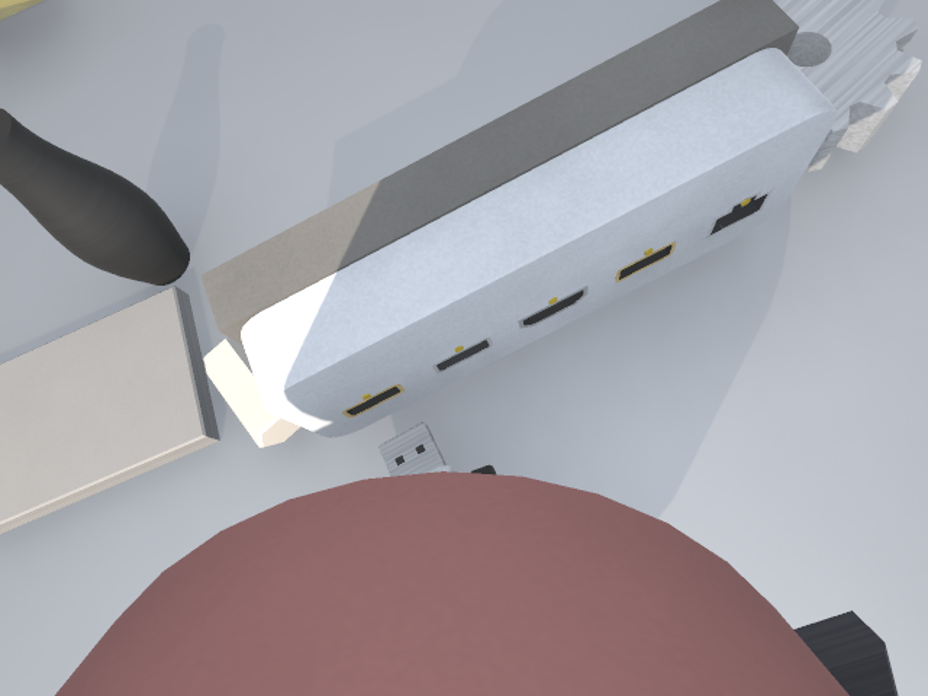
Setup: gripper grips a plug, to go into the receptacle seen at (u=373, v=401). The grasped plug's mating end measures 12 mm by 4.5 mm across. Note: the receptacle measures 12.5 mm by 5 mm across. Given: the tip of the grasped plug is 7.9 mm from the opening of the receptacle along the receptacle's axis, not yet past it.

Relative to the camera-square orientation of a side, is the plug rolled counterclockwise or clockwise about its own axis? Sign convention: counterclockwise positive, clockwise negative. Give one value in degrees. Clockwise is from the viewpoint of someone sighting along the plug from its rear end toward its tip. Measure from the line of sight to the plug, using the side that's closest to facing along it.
9
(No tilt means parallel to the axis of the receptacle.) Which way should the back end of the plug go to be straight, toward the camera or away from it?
Away from the camera, by 6°.
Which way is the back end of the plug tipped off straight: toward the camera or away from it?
The back end is tipped toward the camera.
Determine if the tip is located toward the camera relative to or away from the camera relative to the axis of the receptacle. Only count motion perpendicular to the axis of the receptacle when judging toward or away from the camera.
away
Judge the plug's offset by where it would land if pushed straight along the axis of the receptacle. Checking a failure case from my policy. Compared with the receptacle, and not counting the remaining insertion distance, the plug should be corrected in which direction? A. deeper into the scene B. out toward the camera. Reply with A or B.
B
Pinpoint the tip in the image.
(403, 436)
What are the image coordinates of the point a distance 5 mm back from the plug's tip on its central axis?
(411, 454)
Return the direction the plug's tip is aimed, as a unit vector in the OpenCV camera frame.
[-0.42, -0.78, 0.46]
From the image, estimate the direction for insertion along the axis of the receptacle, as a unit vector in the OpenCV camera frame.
[-0.41, -0.84, 0.37]
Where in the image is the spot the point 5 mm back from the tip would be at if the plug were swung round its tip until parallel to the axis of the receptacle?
(411, 455)
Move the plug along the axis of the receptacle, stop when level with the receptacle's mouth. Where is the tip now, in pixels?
(390, 406)
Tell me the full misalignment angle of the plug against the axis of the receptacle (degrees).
6
